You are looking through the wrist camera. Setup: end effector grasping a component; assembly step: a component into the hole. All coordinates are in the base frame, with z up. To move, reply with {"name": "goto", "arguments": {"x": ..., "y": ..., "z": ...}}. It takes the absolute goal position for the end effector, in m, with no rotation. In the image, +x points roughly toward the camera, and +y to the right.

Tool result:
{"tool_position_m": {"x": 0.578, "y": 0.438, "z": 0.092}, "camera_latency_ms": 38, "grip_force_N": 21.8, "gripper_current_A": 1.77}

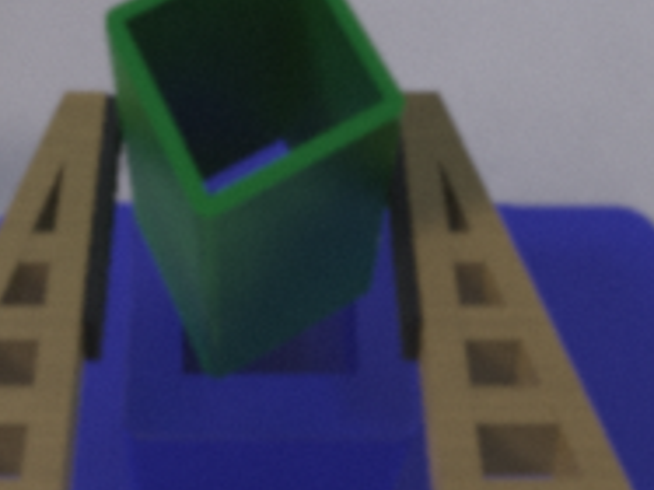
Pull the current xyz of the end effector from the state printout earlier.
{"x": 0.578, "y": 0.438, "z": 0.092}
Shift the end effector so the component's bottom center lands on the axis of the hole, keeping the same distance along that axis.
{"name": "goto", "arguments": {"x": 0.575, "y": 0.441, "z": 0.092}}
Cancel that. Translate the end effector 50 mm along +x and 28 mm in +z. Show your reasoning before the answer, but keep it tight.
Now at {"x": 0.578, "y": 0.438, "z": 0.092}
Move by {"x": 0.050, "y": 0.000, "z": 0.028}
x: 0.578 + 0.050 = 0.628
y: 0.438 + 0.000 = 0.438
z: 0.092 + 0.028 = 0.120
Answer: {"name": "goto", "arguments": {"x": 0.628, "y": 0.438, "z": 0.120}}
